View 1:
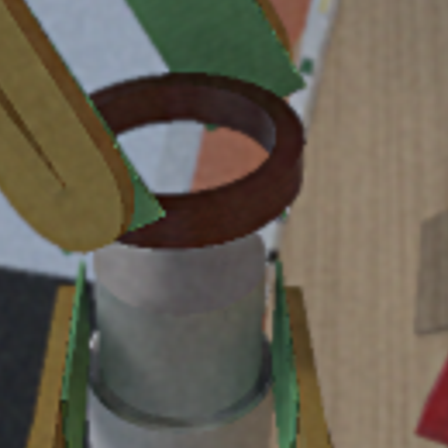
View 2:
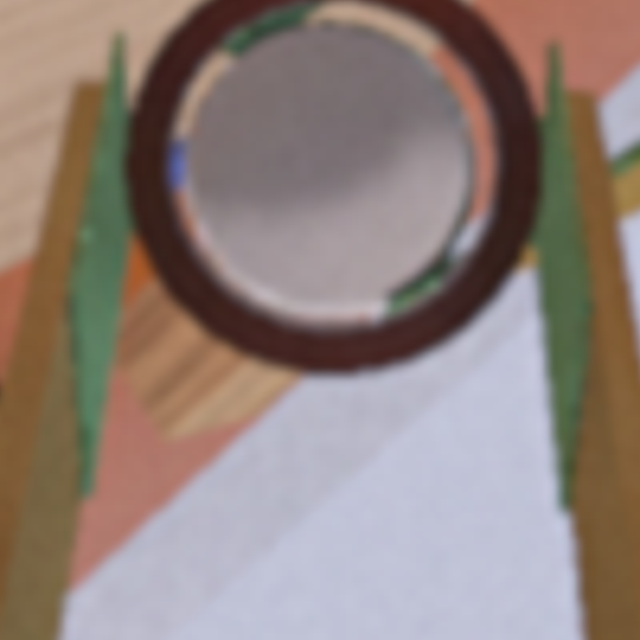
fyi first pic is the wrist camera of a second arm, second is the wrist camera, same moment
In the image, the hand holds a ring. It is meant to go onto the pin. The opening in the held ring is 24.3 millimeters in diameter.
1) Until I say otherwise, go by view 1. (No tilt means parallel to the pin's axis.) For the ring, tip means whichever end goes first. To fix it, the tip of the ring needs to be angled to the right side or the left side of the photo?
It needs to be angled to the left side.
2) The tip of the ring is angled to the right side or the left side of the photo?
It is angled to the right side.
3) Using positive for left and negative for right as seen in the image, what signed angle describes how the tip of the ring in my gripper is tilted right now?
-2°
